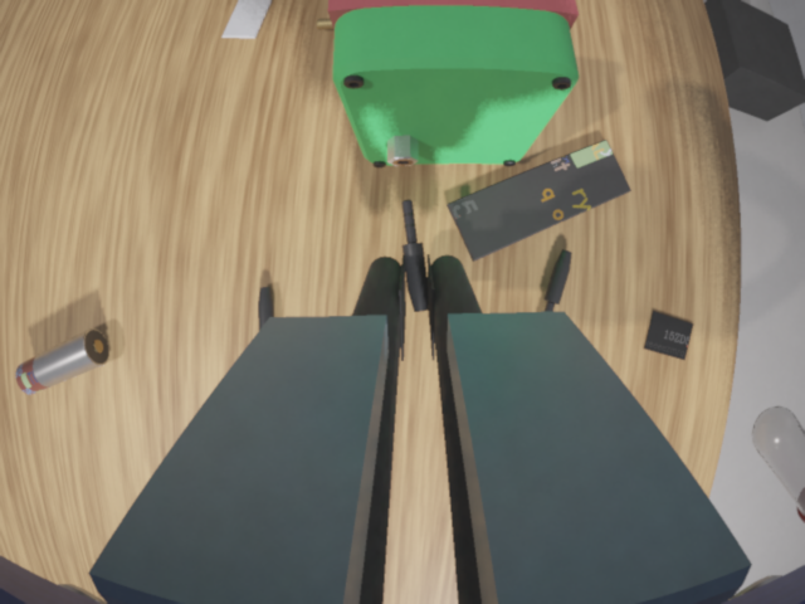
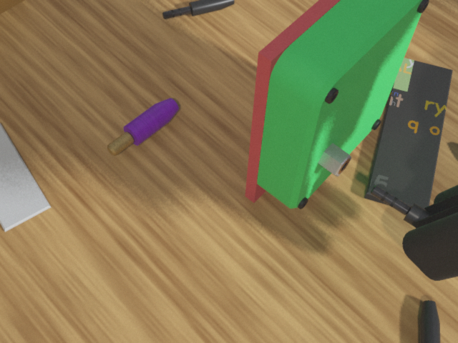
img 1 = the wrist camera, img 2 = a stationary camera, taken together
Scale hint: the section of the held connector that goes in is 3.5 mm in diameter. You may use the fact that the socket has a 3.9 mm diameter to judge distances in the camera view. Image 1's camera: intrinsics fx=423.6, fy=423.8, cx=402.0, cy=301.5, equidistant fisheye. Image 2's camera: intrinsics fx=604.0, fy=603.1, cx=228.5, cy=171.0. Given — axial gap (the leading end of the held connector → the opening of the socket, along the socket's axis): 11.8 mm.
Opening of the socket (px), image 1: x=402, y=162
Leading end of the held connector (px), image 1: x=406, y=200
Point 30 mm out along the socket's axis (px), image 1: x=405, y=256
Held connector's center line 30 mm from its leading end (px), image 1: x=418, y=294
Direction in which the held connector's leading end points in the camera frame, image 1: [-0.13, -0.99, -0.07]
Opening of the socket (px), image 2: x=344, y=166
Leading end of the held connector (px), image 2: x=372, y=188
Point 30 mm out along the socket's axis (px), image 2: x=419, y=218
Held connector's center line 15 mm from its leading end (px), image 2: x=411, y=213
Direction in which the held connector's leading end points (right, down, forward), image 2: [-0.81, -0.54, 0.23]
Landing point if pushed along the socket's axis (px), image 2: x=344, y=169
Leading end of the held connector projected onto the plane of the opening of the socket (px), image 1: x=405, y=165

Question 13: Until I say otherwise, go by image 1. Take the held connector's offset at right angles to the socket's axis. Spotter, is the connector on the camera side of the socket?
No

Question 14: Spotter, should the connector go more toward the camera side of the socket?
Yes

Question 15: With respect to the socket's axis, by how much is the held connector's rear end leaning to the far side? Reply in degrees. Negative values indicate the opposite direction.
4

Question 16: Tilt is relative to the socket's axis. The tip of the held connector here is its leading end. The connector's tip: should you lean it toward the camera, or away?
away

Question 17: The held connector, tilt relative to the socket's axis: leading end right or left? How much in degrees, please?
Left, 6°

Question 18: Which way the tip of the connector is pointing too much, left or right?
It points too much to the left.

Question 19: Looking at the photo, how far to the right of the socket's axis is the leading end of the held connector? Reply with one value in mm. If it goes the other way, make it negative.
1

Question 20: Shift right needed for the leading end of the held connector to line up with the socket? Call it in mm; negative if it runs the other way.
-1

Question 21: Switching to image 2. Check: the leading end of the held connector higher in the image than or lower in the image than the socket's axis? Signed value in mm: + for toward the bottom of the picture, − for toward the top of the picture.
1

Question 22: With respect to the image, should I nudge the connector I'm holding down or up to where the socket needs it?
up

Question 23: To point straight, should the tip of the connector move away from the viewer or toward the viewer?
away

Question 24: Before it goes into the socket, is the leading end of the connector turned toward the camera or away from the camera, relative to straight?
toward
